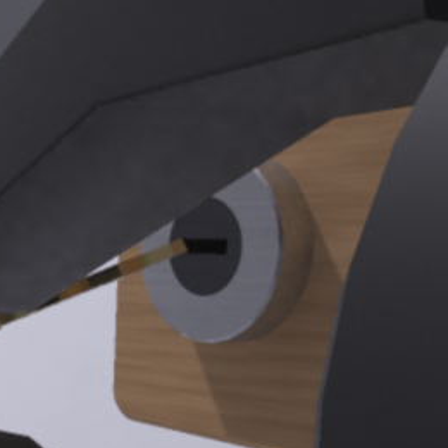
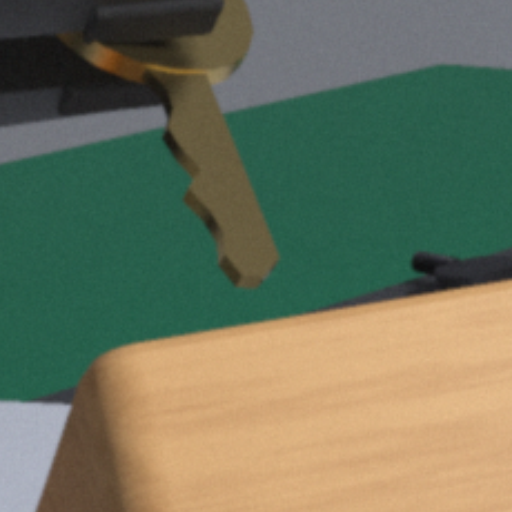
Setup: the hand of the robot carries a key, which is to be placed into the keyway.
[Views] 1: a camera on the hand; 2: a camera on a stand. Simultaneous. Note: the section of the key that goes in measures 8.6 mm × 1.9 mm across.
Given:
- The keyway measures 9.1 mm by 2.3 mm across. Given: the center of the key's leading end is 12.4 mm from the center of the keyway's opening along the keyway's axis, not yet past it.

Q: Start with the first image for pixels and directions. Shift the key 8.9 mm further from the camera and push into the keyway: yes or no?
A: No. Tilt the key's back end 19 degrees toward the top of the picture, pivoting on its tip. Roll it 18 degrees clockwise, as seen from its back end. Then make that move, and guide it straight in.
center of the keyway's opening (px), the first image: (204, 246)
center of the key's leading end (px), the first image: (178, 247)
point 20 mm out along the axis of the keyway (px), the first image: (89, 245)
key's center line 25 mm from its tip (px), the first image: (27, 308)
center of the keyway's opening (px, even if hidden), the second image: (357, 375)
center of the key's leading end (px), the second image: (249, 282)
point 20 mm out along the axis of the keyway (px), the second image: (310, 205)
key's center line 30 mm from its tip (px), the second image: (176, 90)
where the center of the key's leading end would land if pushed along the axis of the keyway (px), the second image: (277, 390)
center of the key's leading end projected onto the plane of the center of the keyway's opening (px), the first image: (250, 248)

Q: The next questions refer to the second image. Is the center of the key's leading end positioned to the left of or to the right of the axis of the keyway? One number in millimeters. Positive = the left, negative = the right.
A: +8.6

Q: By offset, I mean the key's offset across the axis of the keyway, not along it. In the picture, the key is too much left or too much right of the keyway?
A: Too much left

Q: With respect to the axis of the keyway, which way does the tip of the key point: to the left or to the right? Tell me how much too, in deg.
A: right, 6 degrees
